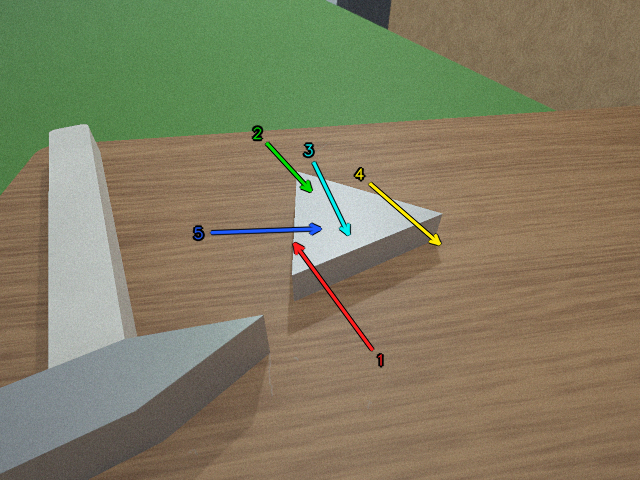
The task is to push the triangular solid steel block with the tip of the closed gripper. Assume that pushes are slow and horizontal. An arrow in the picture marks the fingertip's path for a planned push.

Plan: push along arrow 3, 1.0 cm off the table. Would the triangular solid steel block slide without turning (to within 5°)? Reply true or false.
false

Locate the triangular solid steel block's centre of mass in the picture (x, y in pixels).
(343, 228)
